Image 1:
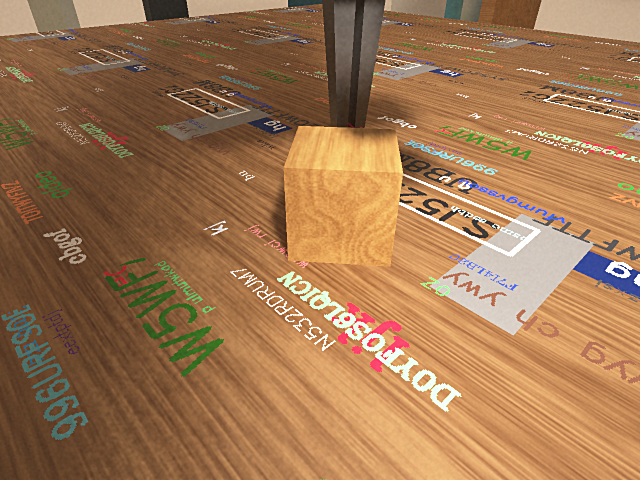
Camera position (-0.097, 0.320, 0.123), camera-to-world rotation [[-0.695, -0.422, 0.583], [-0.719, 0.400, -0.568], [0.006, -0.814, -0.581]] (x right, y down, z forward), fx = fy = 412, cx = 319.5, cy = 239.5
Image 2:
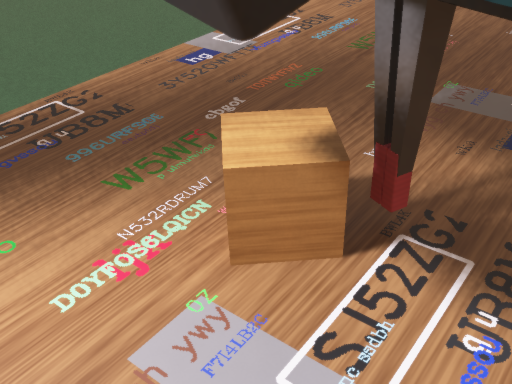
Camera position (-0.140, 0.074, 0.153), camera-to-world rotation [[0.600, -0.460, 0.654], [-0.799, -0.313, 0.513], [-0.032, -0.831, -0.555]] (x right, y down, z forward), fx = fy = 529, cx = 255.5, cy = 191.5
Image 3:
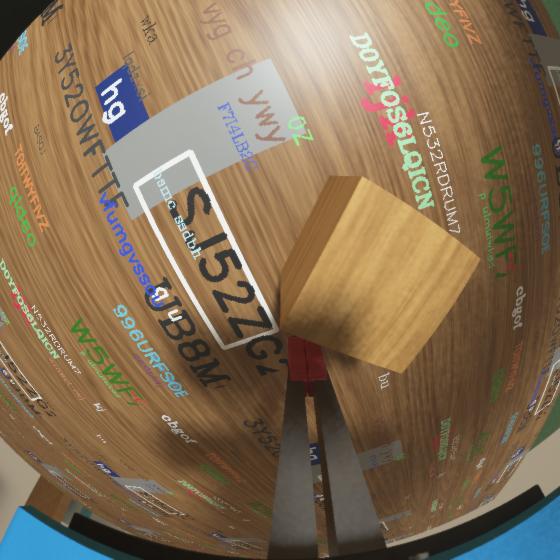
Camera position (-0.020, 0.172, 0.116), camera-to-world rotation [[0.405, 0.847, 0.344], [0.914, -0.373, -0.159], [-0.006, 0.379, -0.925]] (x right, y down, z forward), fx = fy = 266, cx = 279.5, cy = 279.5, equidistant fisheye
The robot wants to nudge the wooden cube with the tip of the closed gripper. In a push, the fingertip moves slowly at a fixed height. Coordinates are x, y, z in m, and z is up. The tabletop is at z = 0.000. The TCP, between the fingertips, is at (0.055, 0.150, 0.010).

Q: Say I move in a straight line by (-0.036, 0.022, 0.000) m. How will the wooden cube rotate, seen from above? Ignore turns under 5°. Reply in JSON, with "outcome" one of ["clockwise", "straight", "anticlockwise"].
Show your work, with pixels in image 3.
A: The push goes from (303, 345) to (320, 262).
In image 3, it goes mostly up.
The center of mass is at (367, 265). Projected to the push's height, it's at (357, 255).
The push's line passes left of the center of mass.
Pushing up, left of the center of mass, turns it clockwise.
Answer: {"outcome": "clockwise"}
